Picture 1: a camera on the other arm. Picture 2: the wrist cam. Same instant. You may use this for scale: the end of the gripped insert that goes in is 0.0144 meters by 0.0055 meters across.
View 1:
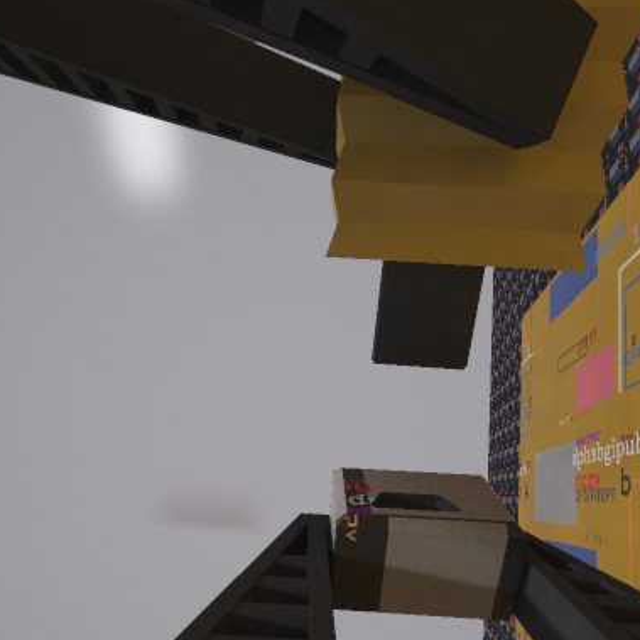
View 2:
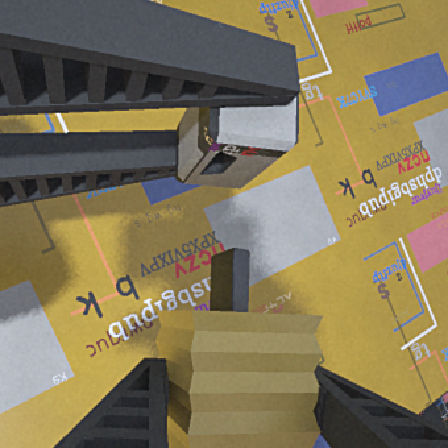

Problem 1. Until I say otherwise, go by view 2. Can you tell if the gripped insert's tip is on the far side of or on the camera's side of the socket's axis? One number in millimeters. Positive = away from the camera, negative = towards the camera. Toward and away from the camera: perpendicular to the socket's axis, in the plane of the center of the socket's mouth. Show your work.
View 2: tip at [231, 252], socket at [219, 165]
View 1: tip at [416, 363], socket at [413, 501]
Let g be the gap along the axis, d the offset away from view 2's camera, and s the offset to the right in view 2
s ≈ 3.6 mm
In view 2 it looks 20.5 mm out along the axis: 0.92 g + 0.38 d - 0.01 s = 20.5
In view 1 it looks -2.5 mm across the axis (right is positive): 0.82 d - 0.57 s = -2.5
Solving: g = 22.5 mm, d = -0.5 mm
Answer: -0.5

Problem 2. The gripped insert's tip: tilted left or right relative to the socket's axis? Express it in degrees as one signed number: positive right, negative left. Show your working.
Tip at [231, 252]
30 mm back along its center line: [227, 374]
If it were straight, that would be at [228, 375]
The difference has a component of 0.8 px left
At about 4.2 px/mm, that's 0.8 / 4.2 = 0.2 mm
Its tail end leans asin(0.2 / 30) = 0° that way
Answer: 0

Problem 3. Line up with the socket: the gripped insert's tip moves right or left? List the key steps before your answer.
Tip at [231, 252], socket at [219, 165]
Gap along the axis ≈ 22.4 mm
Pushed straight in, it lands at [233, 163]
Its miss has a component of 14.7 px right
Scale that way ≈ 4.07 px/mm
Offset = 14.7 / 4.07 = 3.6 mm
Answer: left

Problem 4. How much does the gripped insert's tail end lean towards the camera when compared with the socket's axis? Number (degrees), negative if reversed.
-1

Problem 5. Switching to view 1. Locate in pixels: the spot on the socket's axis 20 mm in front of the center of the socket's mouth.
[429, 383]

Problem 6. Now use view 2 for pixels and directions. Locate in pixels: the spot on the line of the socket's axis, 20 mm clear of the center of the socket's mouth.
[216, 243]

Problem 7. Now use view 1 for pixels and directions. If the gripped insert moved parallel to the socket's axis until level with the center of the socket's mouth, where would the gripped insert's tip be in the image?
[399, 492]

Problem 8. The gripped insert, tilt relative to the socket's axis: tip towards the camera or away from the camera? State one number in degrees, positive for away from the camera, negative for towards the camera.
0
